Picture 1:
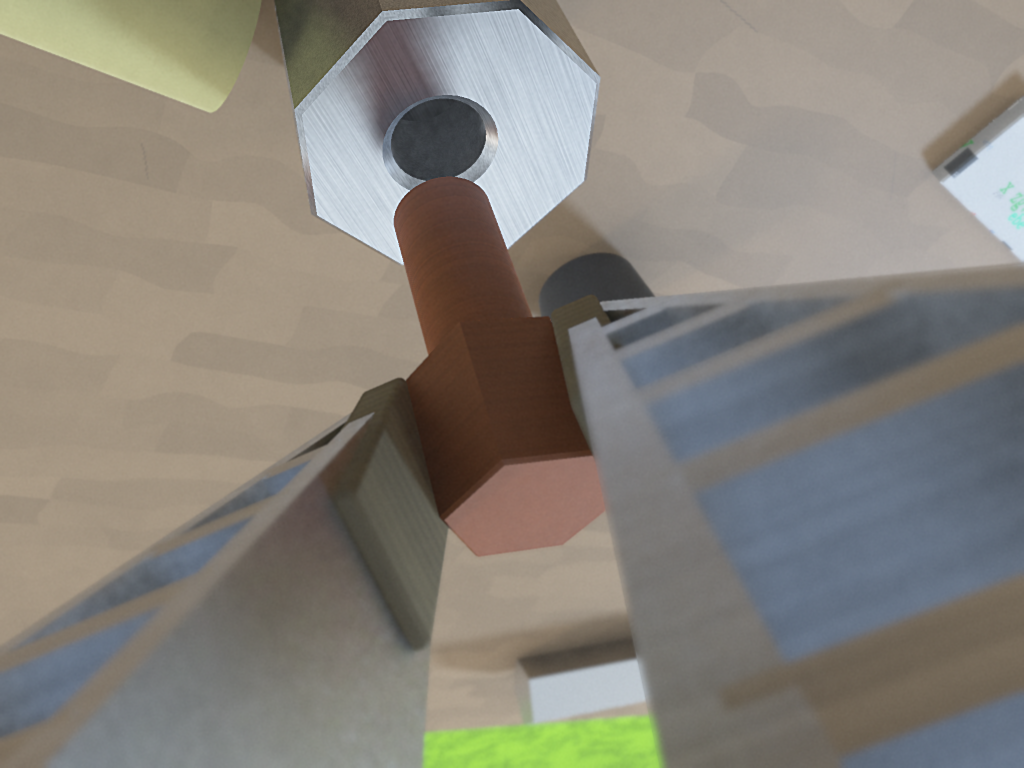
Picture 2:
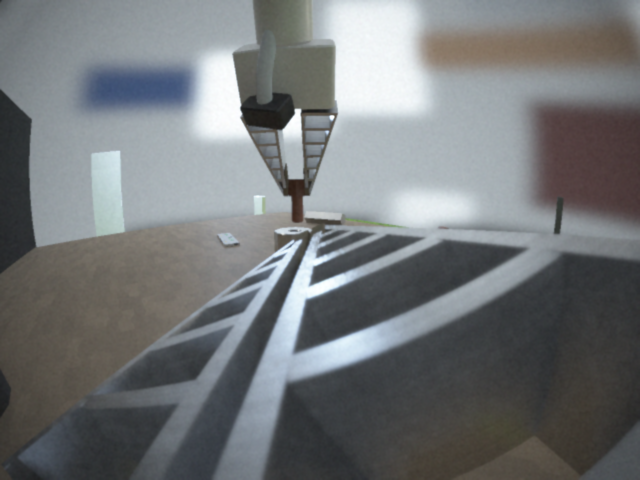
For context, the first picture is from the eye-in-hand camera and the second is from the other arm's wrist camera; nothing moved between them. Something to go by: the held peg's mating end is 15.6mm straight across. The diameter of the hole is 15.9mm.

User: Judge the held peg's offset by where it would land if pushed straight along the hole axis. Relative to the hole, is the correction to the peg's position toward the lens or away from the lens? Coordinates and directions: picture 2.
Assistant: Toward the lens

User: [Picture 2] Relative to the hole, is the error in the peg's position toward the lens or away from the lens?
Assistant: Away from the lens

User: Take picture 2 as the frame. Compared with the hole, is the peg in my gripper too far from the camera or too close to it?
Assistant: It's too far from the camera.

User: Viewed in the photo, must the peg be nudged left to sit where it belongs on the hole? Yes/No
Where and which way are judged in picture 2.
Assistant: Yes
